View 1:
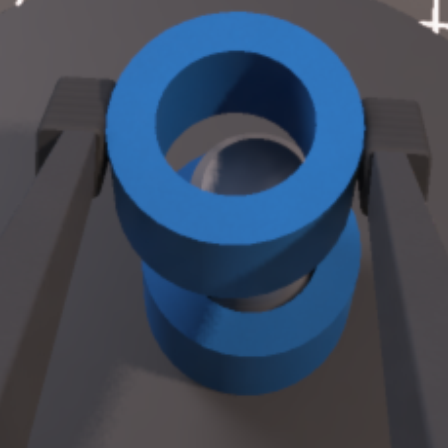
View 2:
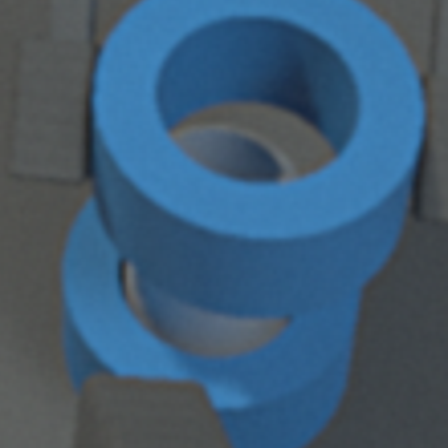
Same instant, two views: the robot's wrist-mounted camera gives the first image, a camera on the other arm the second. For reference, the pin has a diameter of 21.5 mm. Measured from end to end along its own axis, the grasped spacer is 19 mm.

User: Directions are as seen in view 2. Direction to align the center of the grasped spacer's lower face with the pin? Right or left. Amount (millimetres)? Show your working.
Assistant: Leading end at (247, 183), pin at (216, 189)
Gap along the axis ≈ 2.2 mm
Pushed straight on, it lands at (246, 192)
Its miss has a component of 29.7 px right
Scale that way ≈ 8.3 px/mm
Offset = 29.7 / 8.3 = 3.6 mm
=> 3.6 mm left

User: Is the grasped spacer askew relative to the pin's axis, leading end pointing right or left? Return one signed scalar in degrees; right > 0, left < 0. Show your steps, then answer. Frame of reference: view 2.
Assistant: Leading end at (247, 183)
10 mm back along its center line: (252, 139)
If it were straight, that would be at (251, 139)
The difference has a component of 1.2 px right
At about 8.56 px/mm, that's 1.2 / 8.56 = 0.1 mm
Its back end leans asin(0.1 / 10) = 1° that way, so its leading end points left
=> -1
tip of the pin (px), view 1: (256, 187)
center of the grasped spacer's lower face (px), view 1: (234, 180)
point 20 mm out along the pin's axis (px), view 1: (261, 126)
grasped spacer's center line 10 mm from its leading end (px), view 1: (235, 150)
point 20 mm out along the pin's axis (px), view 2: (223, 101)
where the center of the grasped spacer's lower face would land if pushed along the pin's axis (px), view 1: (234, 186)
